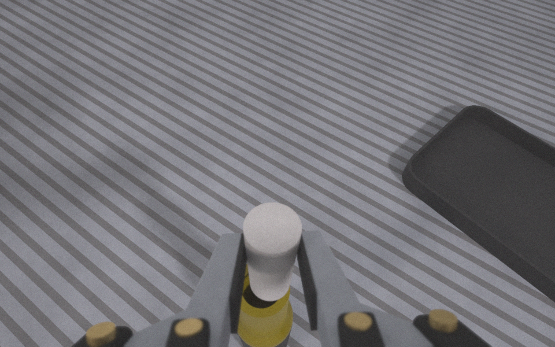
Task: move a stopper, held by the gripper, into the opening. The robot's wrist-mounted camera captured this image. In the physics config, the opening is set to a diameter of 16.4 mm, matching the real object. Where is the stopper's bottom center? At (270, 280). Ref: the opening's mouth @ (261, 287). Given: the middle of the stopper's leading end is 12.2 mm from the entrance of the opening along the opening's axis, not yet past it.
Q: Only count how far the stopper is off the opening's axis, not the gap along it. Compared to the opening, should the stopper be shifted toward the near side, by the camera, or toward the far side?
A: Toward the far side, 1.2 mm.
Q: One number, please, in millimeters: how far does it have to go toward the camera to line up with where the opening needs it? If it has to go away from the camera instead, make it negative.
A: -1.2 mm
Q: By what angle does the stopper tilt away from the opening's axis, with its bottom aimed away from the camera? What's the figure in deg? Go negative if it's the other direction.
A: -5
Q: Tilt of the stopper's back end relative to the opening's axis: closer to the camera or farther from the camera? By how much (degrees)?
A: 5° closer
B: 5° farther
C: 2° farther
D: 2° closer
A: B
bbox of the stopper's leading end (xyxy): [249, 262, 290, 301]
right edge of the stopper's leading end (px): (290, 279)
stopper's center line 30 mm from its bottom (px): (271, 242)
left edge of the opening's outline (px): (241, 288)
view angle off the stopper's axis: 22°
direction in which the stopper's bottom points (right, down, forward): [-0.03, 0.63, 0.77]
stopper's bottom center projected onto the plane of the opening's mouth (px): (270, 289)
